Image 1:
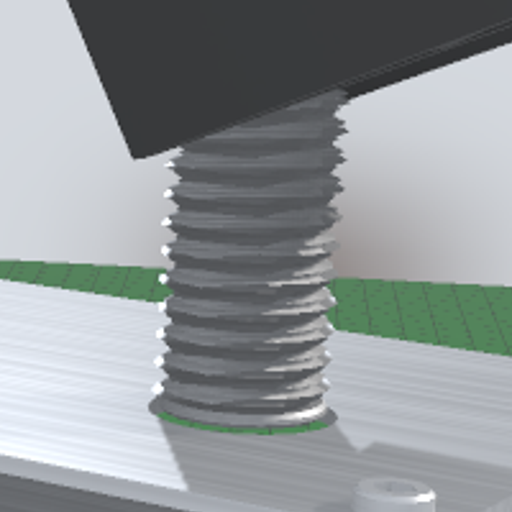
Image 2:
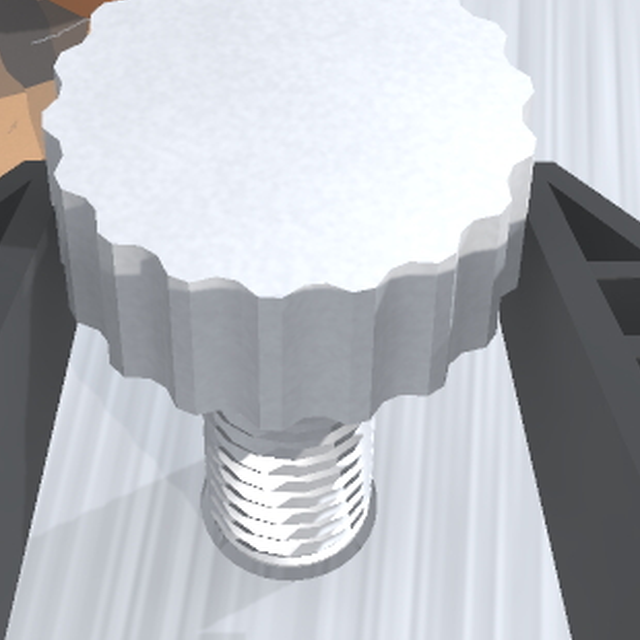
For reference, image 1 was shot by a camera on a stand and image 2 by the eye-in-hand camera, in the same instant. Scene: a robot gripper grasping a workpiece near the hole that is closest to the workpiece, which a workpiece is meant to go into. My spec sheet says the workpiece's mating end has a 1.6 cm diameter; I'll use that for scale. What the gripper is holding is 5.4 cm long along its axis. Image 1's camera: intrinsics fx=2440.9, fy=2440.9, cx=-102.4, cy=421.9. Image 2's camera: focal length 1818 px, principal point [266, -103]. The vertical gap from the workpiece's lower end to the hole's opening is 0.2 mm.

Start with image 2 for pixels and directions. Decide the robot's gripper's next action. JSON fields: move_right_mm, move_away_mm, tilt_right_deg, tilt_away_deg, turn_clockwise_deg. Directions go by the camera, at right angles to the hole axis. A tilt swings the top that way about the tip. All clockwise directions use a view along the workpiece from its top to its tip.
{"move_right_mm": 0.0, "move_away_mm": -0.2, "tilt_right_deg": 0, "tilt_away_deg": 0, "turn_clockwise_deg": 0}

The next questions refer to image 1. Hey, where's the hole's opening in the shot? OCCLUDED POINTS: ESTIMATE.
[242, 411]

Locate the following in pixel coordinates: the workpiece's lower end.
[240, 409]

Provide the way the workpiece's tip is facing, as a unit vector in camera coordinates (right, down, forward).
[-0.03, 0.97, 0.24]

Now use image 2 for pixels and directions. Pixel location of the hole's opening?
[289, 500]

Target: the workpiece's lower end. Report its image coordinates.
[288, 497]

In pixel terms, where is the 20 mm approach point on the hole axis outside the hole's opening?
[289, 373]

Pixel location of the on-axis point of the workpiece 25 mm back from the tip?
[289, 335]

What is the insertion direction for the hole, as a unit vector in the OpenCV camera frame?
[0.01, 0.78, 0.63]

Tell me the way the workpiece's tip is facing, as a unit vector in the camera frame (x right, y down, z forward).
[0.01, 0.78, 0.63]

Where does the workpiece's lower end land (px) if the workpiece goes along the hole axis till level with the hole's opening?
[288, 498]

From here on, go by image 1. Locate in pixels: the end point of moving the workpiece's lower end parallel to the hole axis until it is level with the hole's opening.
[240, 411]
